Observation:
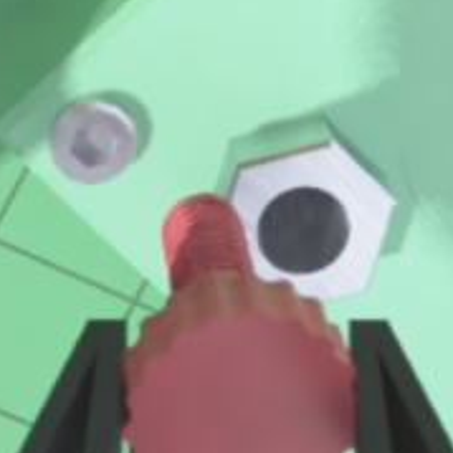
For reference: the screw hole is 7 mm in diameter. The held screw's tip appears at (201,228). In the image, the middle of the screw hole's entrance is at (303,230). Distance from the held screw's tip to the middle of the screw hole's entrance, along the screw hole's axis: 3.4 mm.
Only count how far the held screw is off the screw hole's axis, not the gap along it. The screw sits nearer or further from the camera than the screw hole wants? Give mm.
Nearer, 3.9 mm.
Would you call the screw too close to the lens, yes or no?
Yes
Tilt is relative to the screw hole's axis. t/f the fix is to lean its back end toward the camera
true
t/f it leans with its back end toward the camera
false
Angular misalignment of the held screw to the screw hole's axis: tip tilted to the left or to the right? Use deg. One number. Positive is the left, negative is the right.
1
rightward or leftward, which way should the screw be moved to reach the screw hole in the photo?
rightward
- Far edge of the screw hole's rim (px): (312,273)
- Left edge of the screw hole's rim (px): (257,242)
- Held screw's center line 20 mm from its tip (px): (238,399)
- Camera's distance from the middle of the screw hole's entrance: 14.0 cm
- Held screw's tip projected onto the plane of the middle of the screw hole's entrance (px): (197,206)
